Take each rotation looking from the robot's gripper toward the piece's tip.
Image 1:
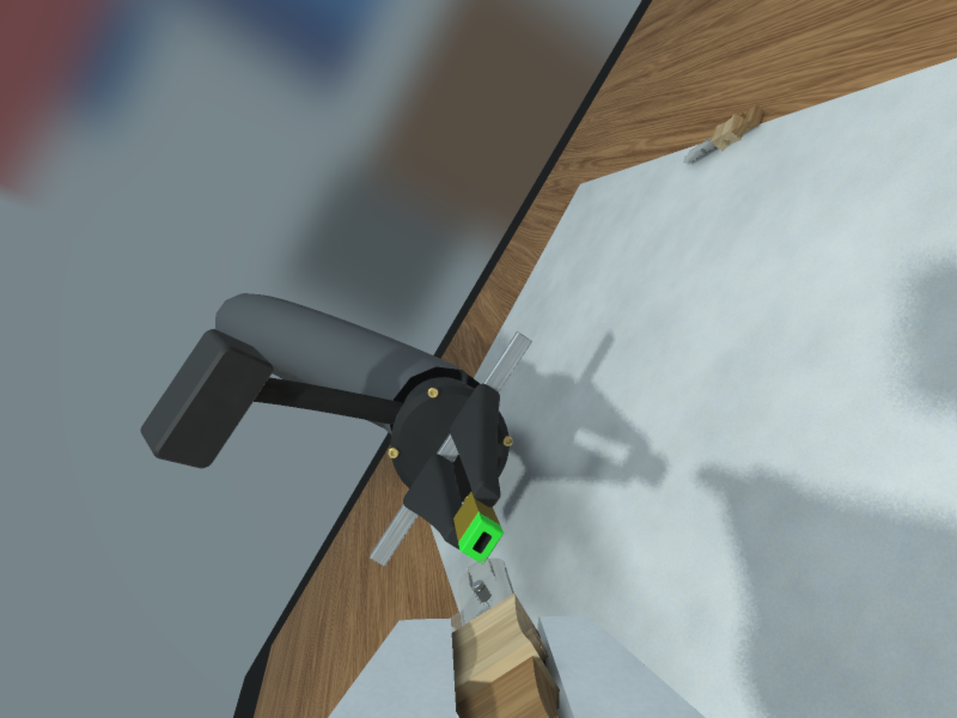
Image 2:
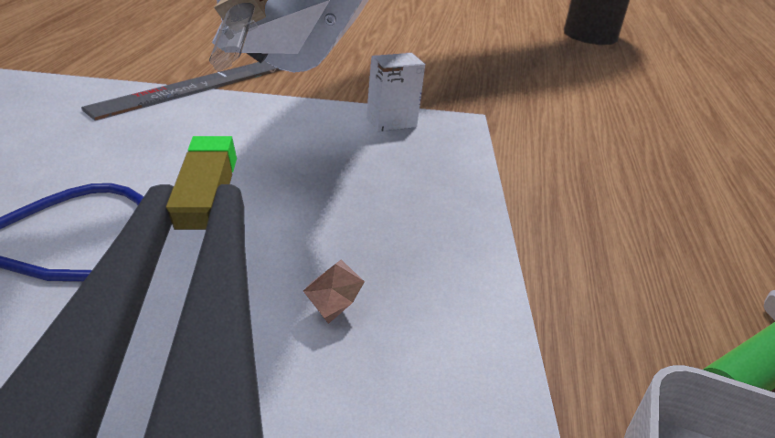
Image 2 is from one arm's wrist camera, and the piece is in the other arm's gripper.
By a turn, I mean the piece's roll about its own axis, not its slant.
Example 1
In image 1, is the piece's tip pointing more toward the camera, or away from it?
away
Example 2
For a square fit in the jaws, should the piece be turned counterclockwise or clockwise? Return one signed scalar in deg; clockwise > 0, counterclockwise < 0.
32
